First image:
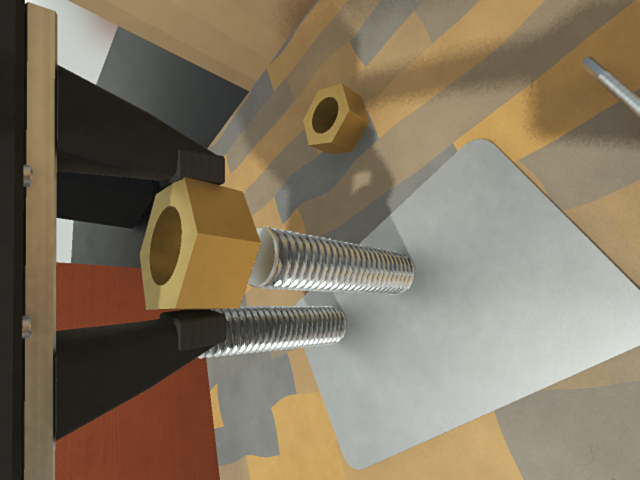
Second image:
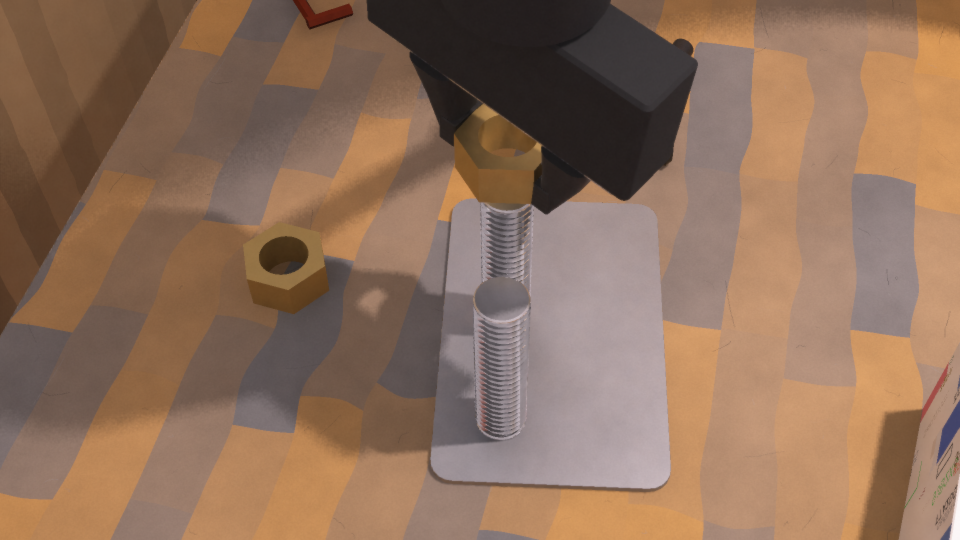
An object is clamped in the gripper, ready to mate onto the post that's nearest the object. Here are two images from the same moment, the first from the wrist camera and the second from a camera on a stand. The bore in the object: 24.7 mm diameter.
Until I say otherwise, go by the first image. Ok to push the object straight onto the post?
Yes. It's lined up and straight, so push it straight on.
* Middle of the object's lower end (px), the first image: [224, 252]
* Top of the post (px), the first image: [257, 256]
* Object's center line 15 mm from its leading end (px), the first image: [181, 247]
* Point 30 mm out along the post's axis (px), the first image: [177, 247]
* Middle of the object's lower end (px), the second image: [507, 169]
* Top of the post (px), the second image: [507, 191]
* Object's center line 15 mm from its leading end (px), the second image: [507, 144]
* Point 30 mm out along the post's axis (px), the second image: [507, 142]
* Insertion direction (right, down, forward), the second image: [0.00, 0.61, 0.79]
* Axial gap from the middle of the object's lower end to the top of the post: 13.7 mm
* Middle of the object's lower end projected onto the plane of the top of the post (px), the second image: [507, 191]
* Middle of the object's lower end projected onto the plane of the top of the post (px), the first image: [257, 256]
